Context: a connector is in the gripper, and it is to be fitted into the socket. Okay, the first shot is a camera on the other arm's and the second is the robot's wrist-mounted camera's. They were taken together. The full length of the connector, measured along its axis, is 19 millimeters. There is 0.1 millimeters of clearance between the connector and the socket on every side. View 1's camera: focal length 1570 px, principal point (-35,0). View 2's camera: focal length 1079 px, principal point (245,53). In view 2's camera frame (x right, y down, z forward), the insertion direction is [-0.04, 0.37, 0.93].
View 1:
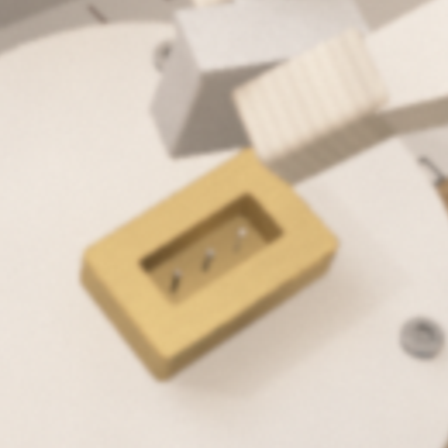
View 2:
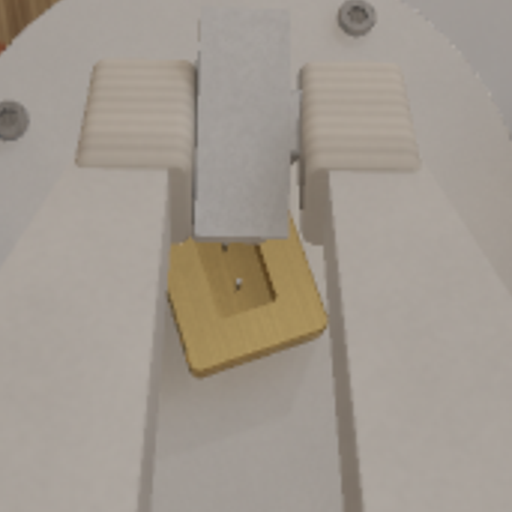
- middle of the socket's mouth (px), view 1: (211,247)
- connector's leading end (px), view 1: (234,122)
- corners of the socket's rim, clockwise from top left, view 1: (135,261), (248,189), (287,233), (173,308)
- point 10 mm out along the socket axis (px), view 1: (221,215)
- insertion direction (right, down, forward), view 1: [-0.01, 0.58, 0.81]
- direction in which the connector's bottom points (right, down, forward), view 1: [-0.13, 0.64, 0.76]
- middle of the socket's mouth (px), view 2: (225,239)
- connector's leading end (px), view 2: (230,149)
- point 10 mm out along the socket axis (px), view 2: (227,223)
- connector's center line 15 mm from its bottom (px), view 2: (240,126)
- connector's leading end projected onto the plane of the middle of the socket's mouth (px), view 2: (224,222)
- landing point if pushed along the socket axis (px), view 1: (196,252)

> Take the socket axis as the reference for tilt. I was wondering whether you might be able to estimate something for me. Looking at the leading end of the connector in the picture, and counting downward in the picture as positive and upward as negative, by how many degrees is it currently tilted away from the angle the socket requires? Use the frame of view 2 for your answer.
-8°

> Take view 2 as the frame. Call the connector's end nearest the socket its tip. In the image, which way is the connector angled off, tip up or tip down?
Tip up

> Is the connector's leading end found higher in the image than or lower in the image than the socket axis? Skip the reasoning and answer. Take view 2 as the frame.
higher

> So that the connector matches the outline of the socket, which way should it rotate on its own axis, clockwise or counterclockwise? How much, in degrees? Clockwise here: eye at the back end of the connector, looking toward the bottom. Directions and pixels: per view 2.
counterclockwise, 19°

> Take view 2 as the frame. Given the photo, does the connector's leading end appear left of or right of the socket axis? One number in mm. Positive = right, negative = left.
-0.2

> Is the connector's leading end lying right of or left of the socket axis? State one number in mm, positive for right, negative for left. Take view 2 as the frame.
-0.2

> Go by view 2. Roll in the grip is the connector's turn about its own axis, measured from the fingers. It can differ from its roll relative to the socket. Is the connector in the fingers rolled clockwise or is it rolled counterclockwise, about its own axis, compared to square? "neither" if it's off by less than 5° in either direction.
neither

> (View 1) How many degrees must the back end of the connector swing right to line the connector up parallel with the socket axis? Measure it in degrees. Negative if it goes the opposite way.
-5

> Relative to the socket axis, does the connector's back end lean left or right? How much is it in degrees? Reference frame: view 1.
right, 5°
